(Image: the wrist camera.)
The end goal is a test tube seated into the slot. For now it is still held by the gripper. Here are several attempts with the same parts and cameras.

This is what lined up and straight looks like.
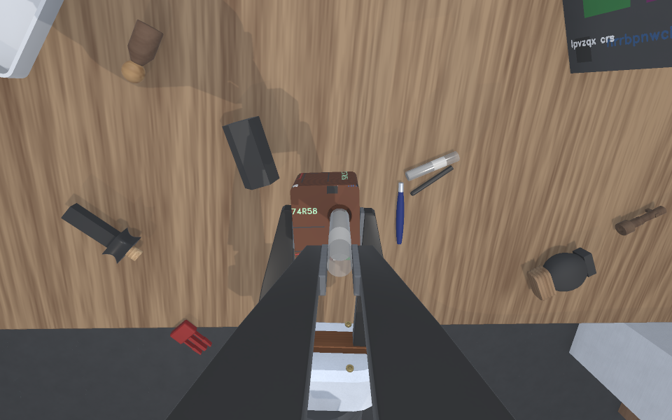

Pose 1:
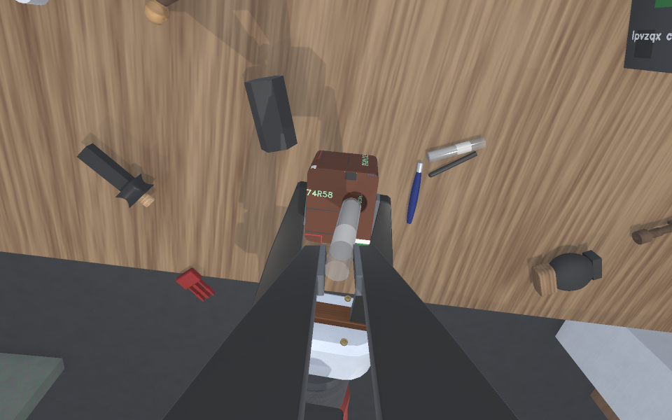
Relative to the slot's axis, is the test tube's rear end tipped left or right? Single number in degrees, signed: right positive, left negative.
-3
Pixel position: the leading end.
x=351, y=205
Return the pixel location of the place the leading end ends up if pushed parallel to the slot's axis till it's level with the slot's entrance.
x=351, y=205

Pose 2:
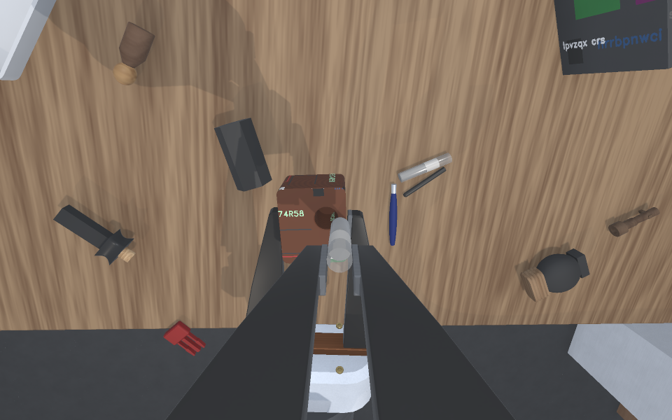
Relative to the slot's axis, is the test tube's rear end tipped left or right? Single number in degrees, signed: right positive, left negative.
-1
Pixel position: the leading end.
x=340, y=225
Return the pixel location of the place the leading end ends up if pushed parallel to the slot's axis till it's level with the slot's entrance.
x=340, y=225

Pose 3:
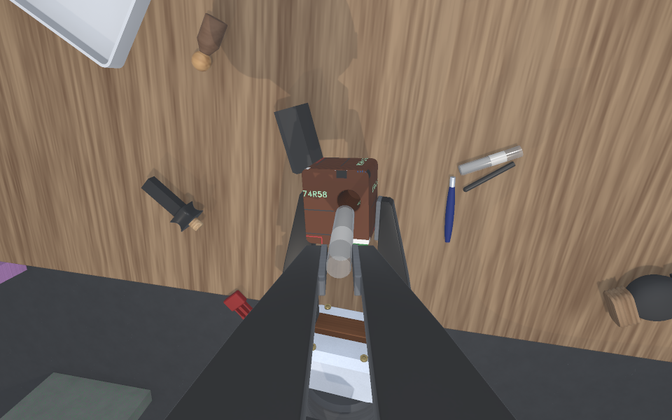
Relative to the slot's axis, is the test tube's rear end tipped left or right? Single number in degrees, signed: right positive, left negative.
11
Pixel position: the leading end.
x=345, y=213
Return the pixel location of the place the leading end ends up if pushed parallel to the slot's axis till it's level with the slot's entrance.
x=346, y=211
